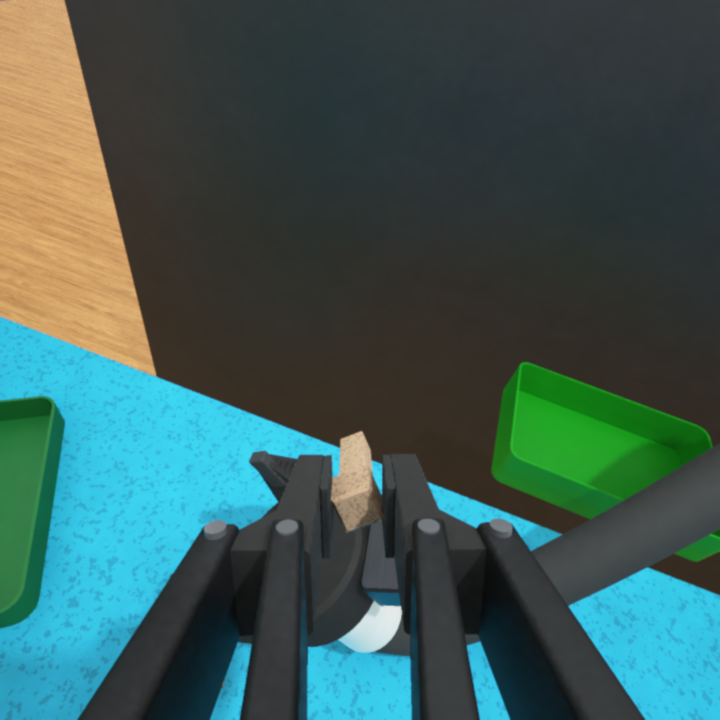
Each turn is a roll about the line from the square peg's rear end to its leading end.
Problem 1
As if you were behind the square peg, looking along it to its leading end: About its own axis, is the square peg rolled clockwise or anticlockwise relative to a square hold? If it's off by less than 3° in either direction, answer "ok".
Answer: Anticlockwise

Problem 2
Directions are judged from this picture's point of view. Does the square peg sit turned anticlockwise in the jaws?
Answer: Yes
